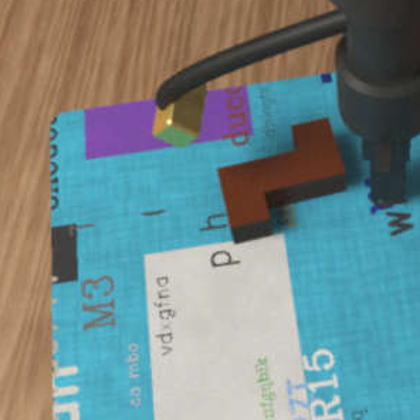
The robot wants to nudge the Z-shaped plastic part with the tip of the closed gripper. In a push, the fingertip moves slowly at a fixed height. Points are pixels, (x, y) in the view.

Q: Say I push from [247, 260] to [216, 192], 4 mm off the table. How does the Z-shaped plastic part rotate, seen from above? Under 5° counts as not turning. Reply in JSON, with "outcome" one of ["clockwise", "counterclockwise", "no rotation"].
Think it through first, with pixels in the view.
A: In the view, it goes mostly up.
The center of mass is at [282, 179]. Projected to the push's height, it's at [283, 185].
The push's line passes left of the center of mass.
Pushing up, left of the center of mass, turns it clockwise.
Answer: {"outcome": "clockwise"}
